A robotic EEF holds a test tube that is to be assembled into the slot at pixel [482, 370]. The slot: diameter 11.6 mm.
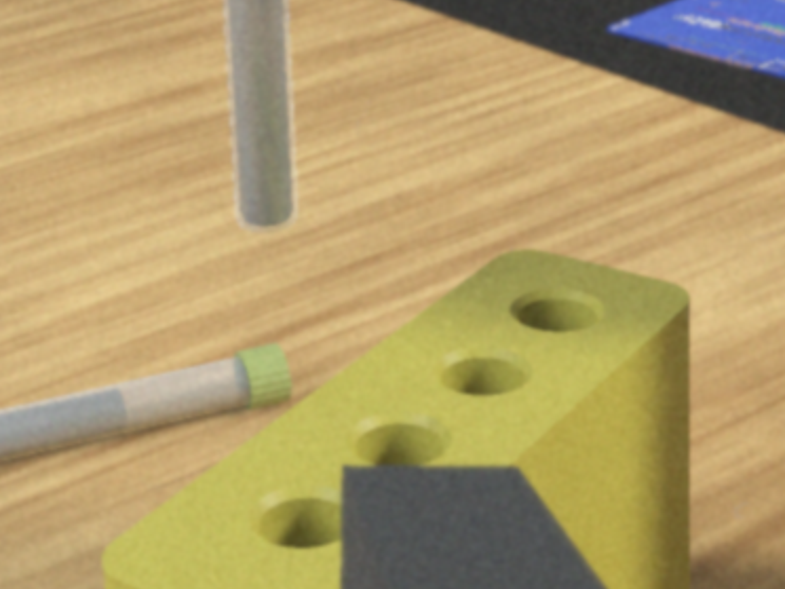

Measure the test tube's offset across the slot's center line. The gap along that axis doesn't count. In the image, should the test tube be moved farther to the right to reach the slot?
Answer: Yes

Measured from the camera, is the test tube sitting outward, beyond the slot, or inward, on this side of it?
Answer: Outward

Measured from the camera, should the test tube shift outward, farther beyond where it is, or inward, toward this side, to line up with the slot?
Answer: Inward

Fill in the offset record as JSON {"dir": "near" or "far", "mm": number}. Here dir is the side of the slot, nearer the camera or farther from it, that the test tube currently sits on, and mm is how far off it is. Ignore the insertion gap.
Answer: {"dir": "far", "mm": 20}
